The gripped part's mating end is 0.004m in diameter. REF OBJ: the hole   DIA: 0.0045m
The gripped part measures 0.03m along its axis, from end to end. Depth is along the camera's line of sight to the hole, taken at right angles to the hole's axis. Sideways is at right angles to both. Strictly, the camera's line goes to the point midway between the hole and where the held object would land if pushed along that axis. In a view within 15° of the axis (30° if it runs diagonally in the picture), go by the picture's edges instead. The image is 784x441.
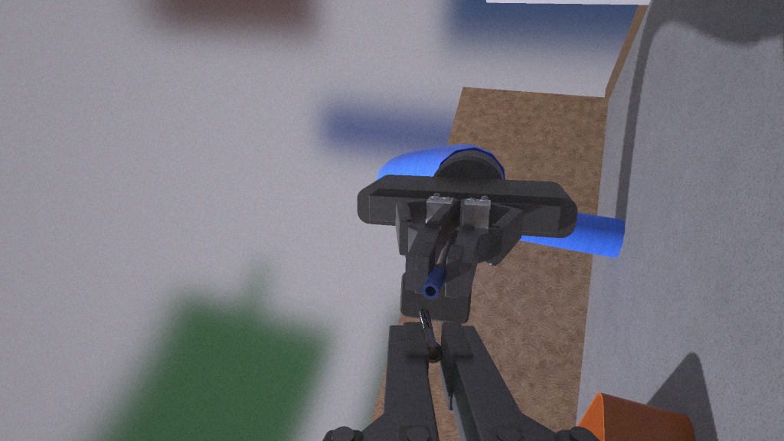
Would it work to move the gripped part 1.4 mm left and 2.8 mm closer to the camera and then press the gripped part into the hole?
No. Swing the gripped part's rear end 16° left and 9° farther from the camera, pivoting on its tip. Then make that move, and push it straight in.
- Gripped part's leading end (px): [423, 312]
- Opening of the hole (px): [430, 291]
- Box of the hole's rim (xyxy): [425, 286, 435, 296]
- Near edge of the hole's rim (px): [432, 287]
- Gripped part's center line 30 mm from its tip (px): [432, 354]
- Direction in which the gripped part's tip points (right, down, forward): [-0.01, -0.25, 0.97]
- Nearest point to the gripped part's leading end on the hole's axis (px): [423, 305]
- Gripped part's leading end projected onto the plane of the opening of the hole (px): [430, 298]
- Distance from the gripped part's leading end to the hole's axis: 3.1 mm
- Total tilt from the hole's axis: 19°
